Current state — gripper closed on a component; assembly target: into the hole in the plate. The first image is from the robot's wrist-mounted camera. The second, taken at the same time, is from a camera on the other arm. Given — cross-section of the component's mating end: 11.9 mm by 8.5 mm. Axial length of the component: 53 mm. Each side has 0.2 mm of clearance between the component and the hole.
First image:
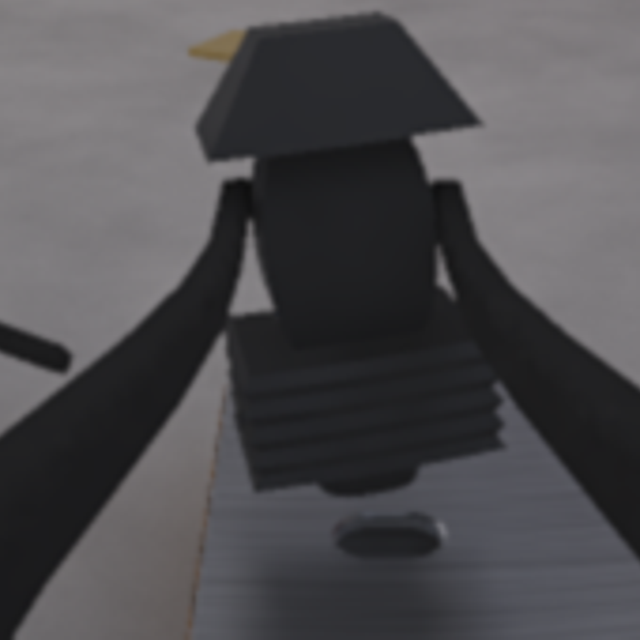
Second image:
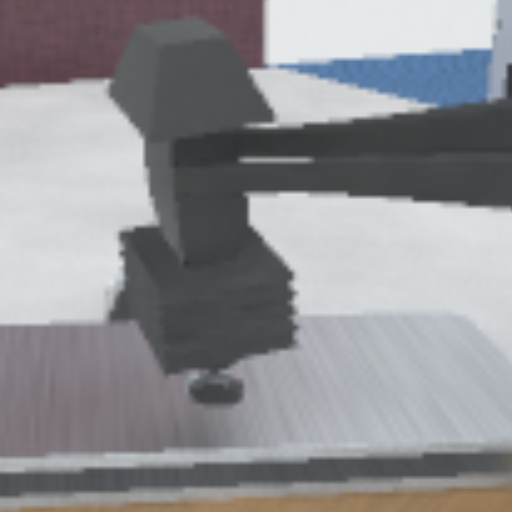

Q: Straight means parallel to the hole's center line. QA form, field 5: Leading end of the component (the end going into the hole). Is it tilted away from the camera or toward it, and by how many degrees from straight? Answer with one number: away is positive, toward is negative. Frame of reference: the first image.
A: -6°

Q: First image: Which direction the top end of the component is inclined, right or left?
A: It is inclined to the left.

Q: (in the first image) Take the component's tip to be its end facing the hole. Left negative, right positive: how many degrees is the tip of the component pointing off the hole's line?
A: 6°

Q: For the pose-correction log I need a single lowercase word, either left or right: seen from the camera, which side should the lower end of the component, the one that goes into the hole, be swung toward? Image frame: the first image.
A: left

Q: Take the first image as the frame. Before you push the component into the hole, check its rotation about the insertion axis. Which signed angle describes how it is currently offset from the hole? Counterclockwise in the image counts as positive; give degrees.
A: +10°

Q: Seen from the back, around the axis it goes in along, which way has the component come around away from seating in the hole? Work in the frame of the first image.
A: Counterclockwise

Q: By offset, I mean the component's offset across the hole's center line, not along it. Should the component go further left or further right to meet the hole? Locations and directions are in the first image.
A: right

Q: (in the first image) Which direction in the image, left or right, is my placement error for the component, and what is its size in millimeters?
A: Left, 2.6 mm

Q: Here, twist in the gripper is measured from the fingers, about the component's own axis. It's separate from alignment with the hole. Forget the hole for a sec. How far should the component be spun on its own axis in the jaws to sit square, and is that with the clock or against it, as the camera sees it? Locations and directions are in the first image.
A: 10 degrees with the clock
